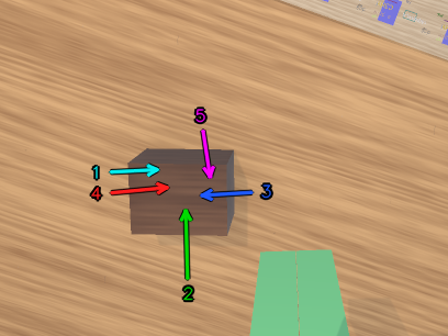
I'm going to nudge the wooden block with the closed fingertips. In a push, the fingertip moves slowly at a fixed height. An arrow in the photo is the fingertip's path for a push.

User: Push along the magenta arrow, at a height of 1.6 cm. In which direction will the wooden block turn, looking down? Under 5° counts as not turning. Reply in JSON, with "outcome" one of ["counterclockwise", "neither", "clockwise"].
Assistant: {"outcome": "clockwise"}
